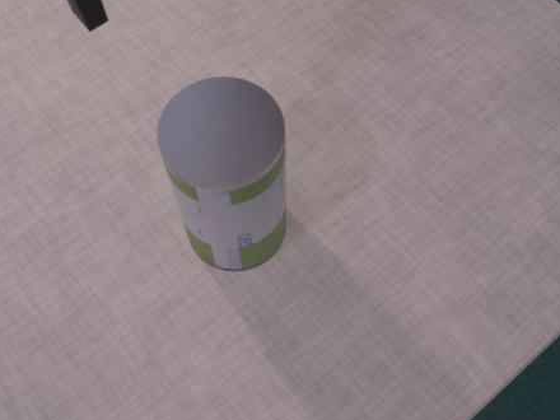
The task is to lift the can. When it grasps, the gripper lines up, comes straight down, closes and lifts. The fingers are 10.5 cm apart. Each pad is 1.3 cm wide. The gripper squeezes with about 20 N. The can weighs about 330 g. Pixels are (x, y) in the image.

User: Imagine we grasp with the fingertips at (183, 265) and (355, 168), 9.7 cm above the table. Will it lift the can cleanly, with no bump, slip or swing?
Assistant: No.
